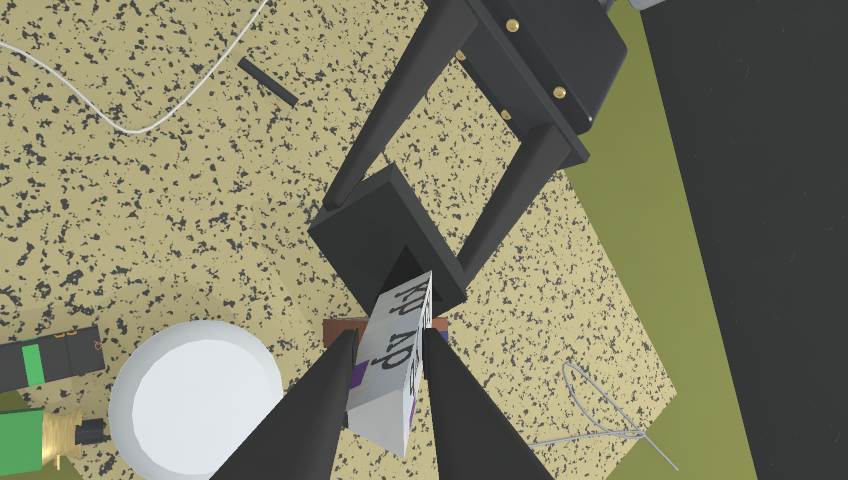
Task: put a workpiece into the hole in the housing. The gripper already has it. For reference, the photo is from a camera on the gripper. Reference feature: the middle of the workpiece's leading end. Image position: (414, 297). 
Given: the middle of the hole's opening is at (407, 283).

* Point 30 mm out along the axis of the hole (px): (404, 329)
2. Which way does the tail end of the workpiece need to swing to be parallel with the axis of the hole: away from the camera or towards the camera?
Towards
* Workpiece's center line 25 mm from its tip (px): (401, 340)
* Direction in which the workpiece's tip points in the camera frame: [0.11, -0.37, 0.92]
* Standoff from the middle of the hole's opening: 9 mm
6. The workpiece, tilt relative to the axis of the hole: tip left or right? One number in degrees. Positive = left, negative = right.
-6
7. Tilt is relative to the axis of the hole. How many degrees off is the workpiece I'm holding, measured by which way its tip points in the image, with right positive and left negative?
6°
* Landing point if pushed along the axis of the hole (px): (414, 285)
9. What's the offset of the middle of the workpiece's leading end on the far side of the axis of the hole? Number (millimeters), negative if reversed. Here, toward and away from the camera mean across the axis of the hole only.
+1
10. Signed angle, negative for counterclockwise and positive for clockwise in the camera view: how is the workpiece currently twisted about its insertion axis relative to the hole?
32°
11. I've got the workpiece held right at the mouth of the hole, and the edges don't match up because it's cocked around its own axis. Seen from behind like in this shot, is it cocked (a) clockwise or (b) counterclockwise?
a
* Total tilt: 7°
